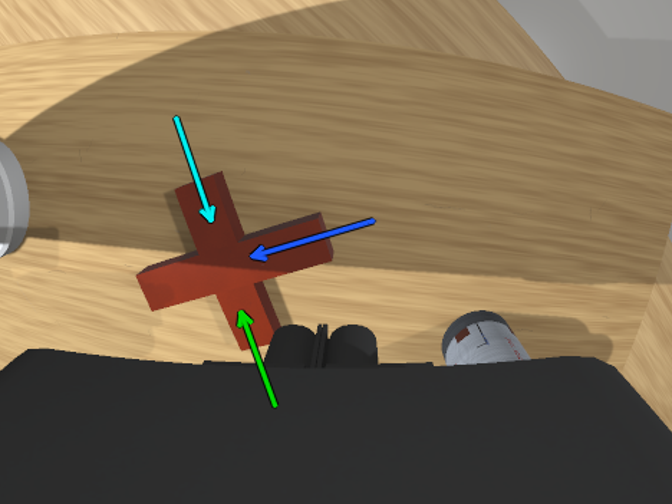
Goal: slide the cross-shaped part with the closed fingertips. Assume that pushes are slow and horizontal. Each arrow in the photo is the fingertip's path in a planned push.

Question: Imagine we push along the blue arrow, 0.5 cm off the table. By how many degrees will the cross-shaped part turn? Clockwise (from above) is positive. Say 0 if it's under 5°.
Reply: 0
